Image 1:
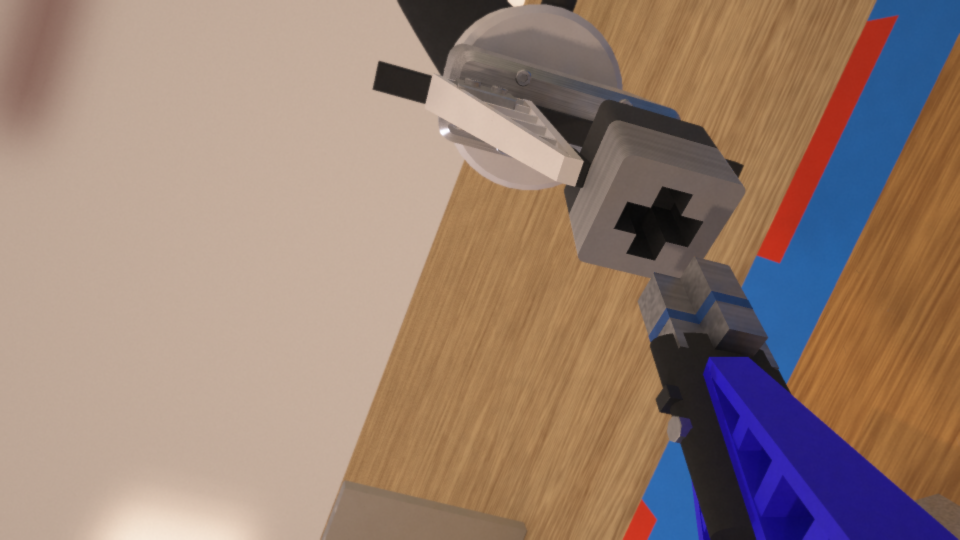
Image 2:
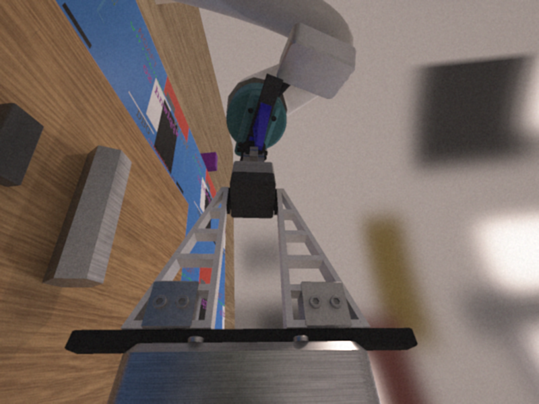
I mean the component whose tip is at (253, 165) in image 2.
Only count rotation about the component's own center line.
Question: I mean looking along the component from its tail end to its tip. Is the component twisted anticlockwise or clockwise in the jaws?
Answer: Clockwise
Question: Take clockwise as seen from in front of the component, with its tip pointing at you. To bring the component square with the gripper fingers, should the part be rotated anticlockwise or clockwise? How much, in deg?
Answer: Clockwise, 16°
